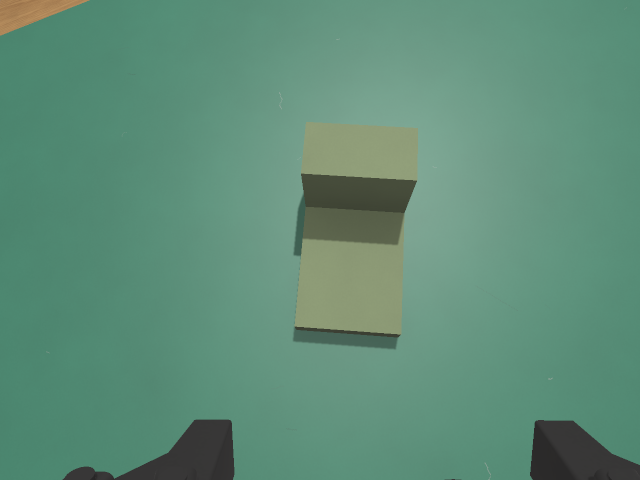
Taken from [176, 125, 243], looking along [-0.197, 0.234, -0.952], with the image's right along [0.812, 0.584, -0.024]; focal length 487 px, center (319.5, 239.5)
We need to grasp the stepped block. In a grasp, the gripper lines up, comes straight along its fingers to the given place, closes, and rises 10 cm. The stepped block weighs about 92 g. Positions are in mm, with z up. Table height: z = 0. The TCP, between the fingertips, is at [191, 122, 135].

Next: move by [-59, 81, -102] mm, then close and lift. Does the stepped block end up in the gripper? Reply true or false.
true

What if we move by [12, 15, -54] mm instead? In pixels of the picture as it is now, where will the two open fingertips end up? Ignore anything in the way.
[327, 413] and [523, 414]

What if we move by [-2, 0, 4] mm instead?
[221, 444] and [532, 445]

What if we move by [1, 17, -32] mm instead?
[297, 385] and [520, 385]
